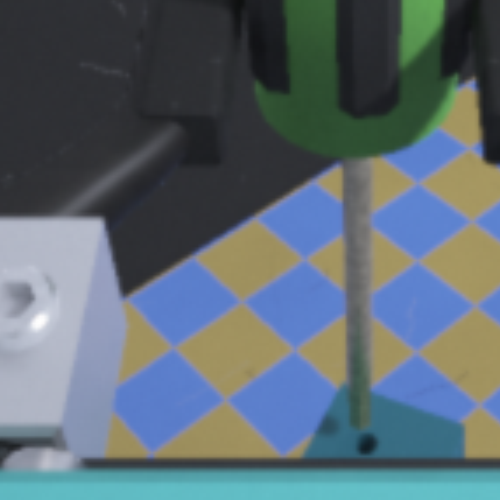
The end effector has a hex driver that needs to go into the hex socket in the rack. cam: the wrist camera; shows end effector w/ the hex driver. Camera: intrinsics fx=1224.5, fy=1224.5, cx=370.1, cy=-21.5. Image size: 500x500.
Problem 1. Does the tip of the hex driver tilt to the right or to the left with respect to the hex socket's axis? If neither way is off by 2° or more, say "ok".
ok
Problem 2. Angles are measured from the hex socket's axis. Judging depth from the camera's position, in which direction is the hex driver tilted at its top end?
Toward the camera's position
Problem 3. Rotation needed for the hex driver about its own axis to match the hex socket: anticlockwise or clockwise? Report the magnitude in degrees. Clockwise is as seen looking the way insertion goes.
Hard to tell from this view: somewhere between 37° clockwise and 2° anticlockwise. A closer look or another angle would help.
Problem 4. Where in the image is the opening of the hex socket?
(366, 443)
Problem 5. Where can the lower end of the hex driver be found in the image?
(359, 420)
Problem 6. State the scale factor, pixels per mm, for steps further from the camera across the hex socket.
6.2
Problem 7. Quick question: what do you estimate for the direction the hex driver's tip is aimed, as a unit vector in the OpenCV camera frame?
[0.00, 0.76, 0.65]
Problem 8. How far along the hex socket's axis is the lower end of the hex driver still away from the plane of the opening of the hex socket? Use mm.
3.6 mm
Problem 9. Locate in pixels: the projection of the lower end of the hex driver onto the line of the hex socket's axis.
(365, 427)
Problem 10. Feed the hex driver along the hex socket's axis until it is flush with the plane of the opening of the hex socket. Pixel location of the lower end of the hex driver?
(360, 436)
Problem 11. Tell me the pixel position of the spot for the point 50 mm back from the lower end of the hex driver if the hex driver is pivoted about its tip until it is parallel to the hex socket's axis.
(349, 152)
